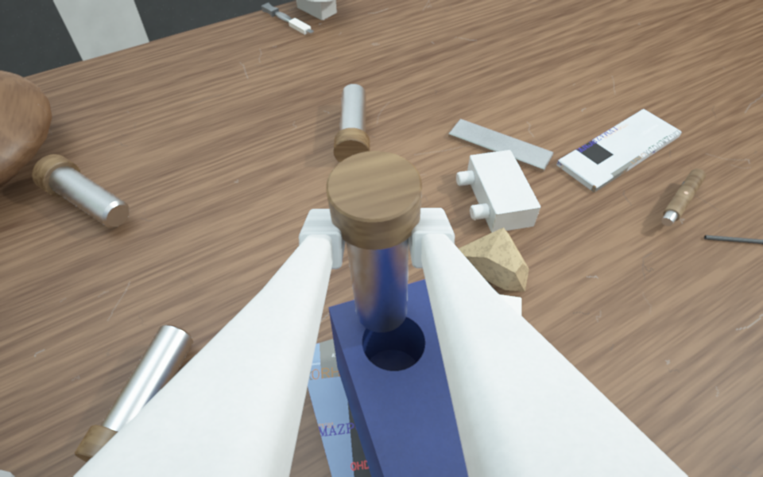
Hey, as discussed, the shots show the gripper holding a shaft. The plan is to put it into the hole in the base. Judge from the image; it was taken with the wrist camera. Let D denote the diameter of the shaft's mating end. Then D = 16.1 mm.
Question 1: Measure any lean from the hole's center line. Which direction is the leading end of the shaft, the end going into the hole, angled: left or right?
right

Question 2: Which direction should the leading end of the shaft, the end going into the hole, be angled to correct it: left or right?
left

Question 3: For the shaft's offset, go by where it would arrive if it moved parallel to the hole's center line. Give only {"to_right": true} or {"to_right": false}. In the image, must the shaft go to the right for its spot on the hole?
{"to_right": true}

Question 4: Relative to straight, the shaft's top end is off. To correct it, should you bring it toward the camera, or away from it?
away

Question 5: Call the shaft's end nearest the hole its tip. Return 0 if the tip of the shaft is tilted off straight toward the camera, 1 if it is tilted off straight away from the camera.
1

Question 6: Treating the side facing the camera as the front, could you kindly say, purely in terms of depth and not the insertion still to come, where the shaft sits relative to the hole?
Behind it

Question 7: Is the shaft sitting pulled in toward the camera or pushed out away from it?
Pushed out away from the camera, 9 mm.
